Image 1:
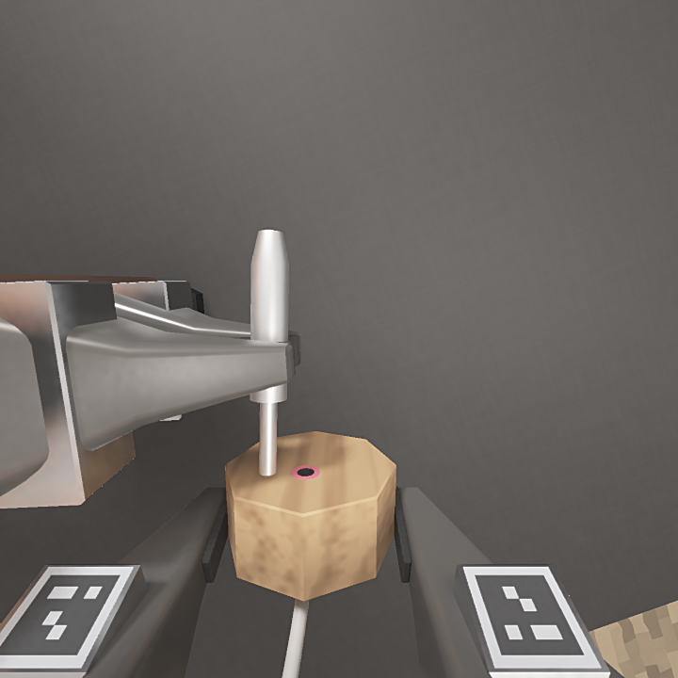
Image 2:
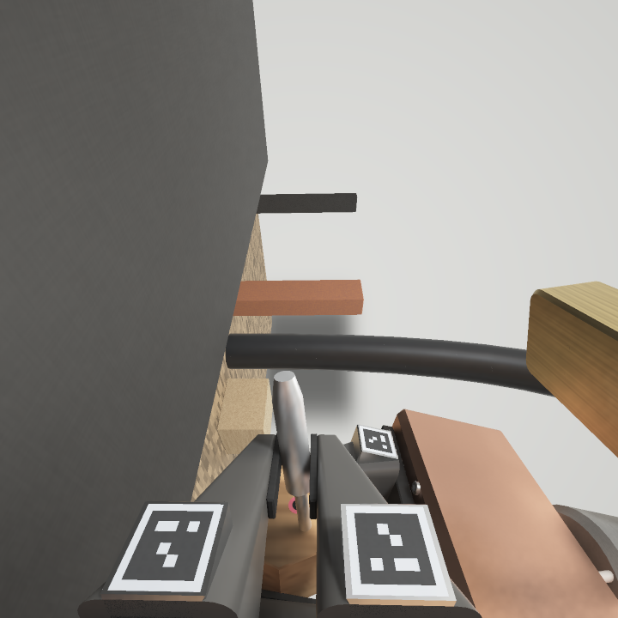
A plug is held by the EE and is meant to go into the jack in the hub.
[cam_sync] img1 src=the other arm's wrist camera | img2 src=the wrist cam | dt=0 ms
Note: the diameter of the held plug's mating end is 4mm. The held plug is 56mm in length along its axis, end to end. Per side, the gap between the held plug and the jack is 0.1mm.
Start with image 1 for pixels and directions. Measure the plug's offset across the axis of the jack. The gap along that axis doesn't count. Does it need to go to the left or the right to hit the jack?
right
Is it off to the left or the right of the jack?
left
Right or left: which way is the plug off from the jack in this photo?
It's off to the left.
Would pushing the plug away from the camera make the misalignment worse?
No
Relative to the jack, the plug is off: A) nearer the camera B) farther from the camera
A
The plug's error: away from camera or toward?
Toward the camera.
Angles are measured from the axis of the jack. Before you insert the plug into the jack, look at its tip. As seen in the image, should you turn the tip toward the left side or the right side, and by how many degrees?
The right side, 2 degrees
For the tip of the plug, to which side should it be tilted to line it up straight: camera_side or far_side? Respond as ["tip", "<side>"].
["tip", "far_side"]
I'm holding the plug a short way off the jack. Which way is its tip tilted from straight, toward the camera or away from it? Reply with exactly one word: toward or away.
toward
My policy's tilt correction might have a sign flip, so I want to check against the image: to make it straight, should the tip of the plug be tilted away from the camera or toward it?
The tip should be tilted away from the camera.
